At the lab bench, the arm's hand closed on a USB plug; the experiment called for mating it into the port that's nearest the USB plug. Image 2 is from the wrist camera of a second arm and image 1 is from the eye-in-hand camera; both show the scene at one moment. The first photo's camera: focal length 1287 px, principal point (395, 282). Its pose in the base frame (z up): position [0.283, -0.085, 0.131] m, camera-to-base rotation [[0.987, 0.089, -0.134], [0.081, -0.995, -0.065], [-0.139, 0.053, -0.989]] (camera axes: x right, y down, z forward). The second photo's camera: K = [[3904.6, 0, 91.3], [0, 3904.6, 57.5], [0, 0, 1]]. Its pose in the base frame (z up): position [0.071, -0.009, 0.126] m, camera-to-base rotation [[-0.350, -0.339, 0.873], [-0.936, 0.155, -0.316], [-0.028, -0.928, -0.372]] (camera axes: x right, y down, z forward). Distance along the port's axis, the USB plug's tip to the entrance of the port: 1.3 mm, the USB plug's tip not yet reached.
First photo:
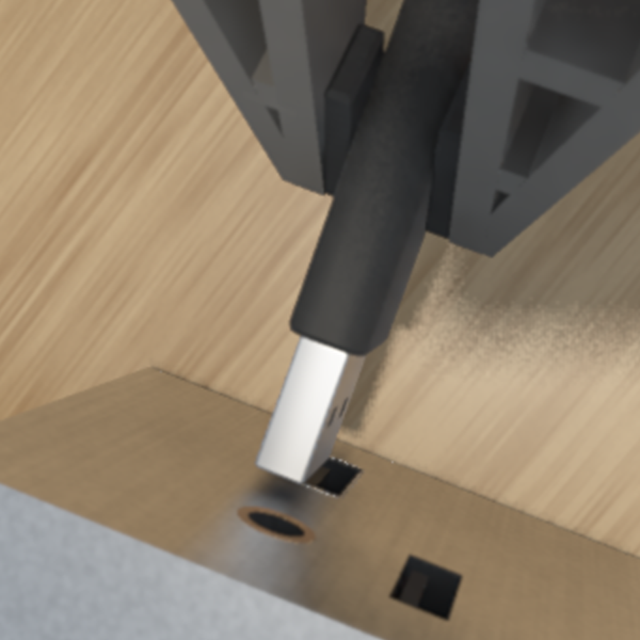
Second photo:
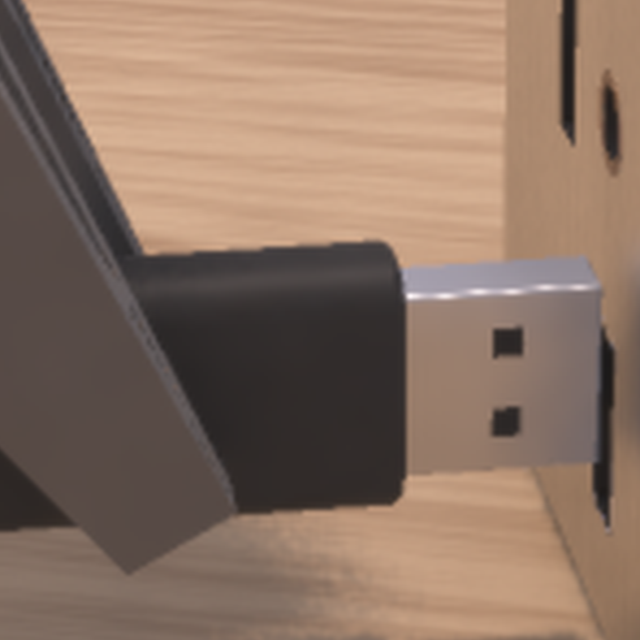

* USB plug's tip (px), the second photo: (593, 359)
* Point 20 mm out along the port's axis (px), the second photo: (281, 446)
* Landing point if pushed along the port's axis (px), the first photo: (288, 475)
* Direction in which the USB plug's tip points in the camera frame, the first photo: [-0.34, 0.94, 0.10]
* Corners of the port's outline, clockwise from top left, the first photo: (286, 476), (314, 450), (362, 469), (338, 497)
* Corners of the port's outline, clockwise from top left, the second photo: (597, 314), (615, 350), (610, 534), (593, 495)
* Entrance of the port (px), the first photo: (326, 472)
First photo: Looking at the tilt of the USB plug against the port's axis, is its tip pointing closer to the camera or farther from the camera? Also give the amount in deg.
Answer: 0 degrees
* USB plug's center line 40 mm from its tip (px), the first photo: (447, 32)
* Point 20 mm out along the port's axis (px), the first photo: (399, 272)
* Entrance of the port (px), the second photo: (604, 424)
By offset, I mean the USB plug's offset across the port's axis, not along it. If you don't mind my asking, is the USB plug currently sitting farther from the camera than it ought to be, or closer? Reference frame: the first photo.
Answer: closer
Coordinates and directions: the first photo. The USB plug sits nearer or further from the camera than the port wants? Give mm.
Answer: Nearer, 5 mm.
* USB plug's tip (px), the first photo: (293, 462)
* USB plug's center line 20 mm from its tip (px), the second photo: (264, 381)
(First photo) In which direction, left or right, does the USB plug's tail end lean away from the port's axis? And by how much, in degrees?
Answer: 0 degrees
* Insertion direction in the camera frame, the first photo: [-0.34, 0.94, 0.10]
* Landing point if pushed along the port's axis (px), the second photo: (614, 358)
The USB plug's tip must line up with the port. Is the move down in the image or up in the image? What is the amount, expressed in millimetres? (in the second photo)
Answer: Down, 4 mm
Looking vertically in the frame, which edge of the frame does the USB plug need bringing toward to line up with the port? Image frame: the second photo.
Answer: The bottom edge
